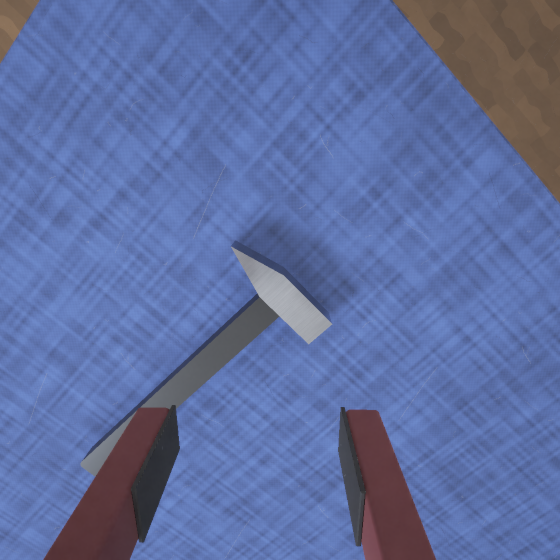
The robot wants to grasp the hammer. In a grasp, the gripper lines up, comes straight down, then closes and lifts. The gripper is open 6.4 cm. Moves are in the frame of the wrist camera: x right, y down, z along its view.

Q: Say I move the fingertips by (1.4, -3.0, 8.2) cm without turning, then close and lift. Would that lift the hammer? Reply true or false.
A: false

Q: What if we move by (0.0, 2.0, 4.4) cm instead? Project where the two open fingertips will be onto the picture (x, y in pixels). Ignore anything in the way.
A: (202, 431) and (325, 432)

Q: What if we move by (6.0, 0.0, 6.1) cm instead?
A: (314, 382) and (427, 383)

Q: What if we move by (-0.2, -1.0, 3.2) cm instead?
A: (192, 379) and (324, 380)

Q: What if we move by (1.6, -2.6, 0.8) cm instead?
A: (220, 357) and (373, 358)
